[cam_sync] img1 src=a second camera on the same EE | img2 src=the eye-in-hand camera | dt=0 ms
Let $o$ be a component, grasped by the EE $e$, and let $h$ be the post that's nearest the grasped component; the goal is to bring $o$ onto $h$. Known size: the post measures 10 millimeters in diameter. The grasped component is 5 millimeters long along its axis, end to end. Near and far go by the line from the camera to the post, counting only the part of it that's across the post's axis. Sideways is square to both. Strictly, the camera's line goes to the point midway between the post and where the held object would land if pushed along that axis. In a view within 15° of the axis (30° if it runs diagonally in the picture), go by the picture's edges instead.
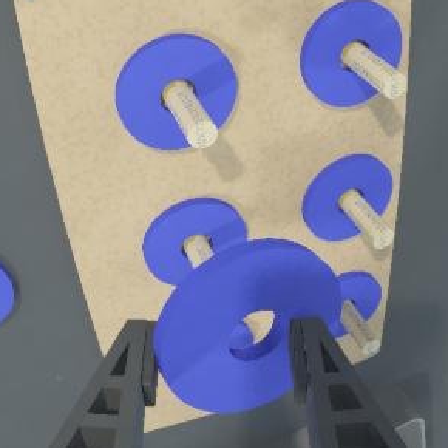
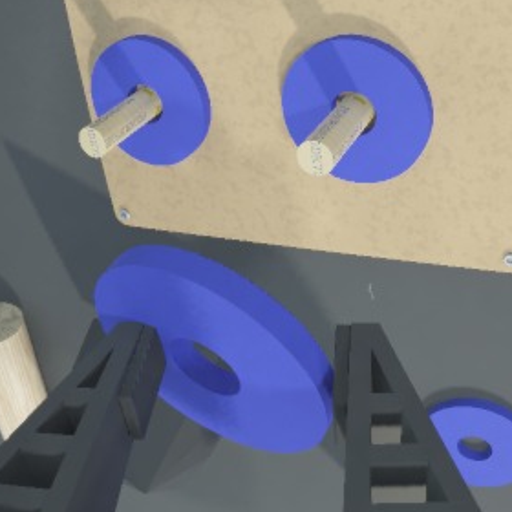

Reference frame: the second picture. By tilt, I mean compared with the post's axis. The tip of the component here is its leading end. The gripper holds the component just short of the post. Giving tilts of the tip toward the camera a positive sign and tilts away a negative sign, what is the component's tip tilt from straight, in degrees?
+12°

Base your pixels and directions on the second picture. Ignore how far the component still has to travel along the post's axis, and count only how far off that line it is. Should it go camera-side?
No.

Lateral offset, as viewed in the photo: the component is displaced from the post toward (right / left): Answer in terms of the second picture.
Right

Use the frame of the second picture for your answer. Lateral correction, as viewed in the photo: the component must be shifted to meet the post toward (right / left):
Left

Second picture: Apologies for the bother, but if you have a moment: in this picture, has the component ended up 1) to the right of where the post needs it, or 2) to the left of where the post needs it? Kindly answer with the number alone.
1
